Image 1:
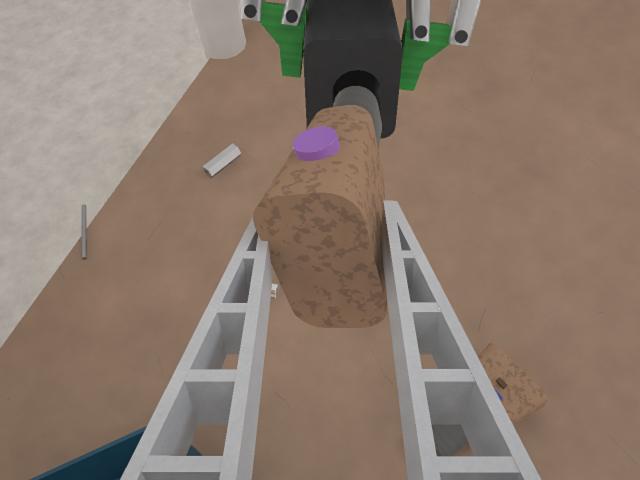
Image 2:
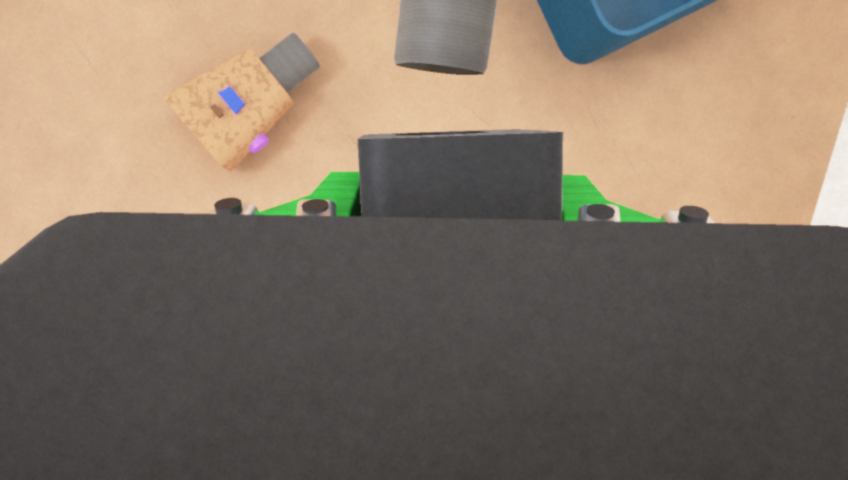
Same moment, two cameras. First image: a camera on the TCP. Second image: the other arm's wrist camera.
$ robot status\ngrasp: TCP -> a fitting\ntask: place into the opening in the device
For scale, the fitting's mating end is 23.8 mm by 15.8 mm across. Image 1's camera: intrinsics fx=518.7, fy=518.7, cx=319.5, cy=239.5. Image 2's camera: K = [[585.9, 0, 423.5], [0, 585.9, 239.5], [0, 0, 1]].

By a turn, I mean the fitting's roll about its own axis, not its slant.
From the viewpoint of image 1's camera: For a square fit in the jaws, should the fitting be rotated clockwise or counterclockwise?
Clockwise

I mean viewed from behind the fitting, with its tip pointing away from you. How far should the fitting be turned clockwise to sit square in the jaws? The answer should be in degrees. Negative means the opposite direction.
13
